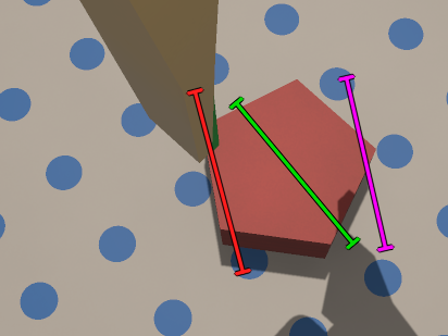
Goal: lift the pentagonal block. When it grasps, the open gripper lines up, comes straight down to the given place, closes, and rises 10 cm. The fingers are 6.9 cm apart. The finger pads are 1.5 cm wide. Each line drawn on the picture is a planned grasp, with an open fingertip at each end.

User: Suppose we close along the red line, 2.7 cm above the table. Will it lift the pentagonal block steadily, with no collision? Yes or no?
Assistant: No
